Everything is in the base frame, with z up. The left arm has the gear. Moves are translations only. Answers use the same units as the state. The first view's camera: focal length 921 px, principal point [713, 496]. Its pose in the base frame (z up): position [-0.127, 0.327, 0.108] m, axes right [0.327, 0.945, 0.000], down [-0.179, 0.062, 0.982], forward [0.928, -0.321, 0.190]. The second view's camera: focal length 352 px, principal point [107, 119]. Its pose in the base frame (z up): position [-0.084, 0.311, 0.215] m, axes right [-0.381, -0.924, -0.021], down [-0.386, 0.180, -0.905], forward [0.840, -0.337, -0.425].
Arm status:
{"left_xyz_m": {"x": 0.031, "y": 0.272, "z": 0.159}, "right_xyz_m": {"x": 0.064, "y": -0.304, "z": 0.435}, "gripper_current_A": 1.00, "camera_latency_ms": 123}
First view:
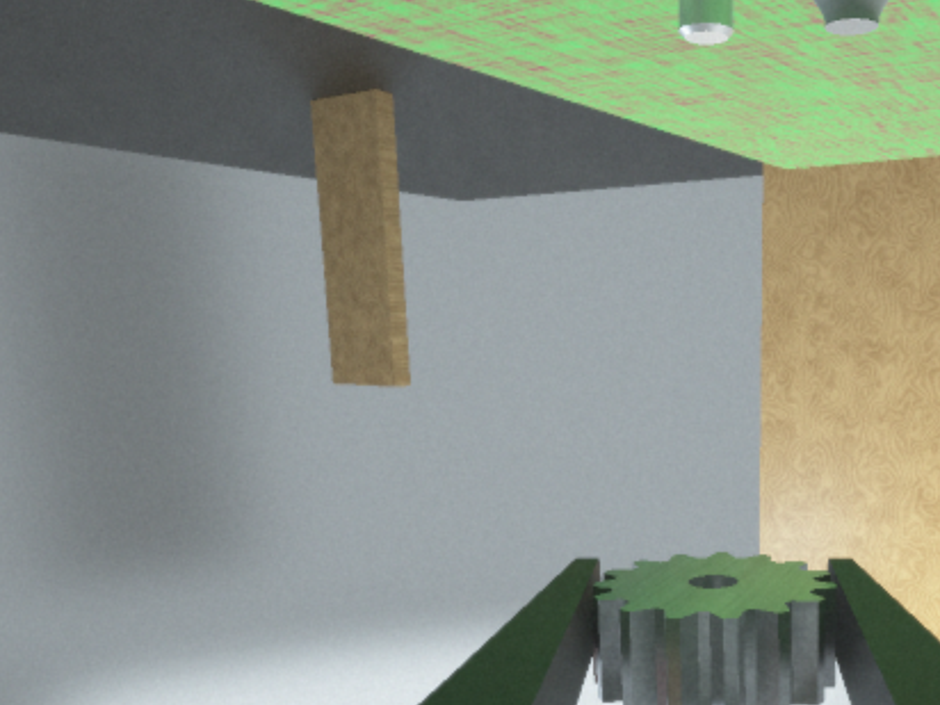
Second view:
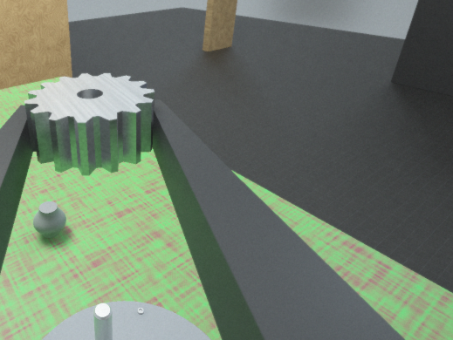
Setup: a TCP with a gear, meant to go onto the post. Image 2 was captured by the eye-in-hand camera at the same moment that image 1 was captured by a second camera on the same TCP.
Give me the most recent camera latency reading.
123 ms
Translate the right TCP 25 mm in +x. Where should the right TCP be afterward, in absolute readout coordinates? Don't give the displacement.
{"x": 0.089, "y": -0.304, "z": 0.435}
